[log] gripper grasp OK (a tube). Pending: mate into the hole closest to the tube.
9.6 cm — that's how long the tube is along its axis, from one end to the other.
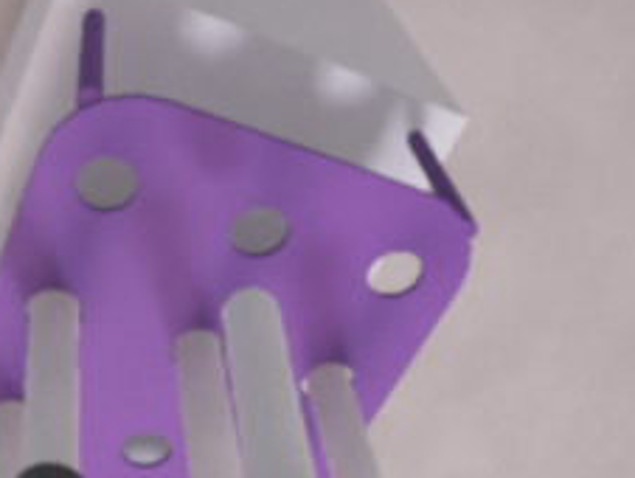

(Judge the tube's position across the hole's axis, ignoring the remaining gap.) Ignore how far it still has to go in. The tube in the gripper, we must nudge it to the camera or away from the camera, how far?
Away from the camera, 1.8 mm.
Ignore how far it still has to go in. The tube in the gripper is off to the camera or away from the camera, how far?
To the camera, 1.8 mm.
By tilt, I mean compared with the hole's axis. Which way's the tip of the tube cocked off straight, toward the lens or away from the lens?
Away
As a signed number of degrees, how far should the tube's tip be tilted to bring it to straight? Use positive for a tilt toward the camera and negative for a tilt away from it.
+2°
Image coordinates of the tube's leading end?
(249, 308)
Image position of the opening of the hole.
(259, 233)
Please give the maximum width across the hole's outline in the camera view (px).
60 px
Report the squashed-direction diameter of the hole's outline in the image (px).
49 px
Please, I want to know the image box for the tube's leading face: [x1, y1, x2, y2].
[224, 288, 274, 328]
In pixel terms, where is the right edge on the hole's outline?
(288, 226)
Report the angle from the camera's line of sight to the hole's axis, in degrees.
35 degrees
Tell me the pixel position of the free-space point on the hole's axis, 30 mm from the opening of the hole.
(284, 329)
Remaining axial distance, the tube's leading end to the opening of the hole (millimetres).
24.5 mm
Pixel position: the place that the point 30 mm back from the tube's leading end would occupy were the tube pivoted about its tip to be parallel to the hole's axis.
(277, 430)
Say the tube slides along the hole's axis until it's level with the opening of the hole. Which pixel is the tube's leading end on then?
(233, 231)
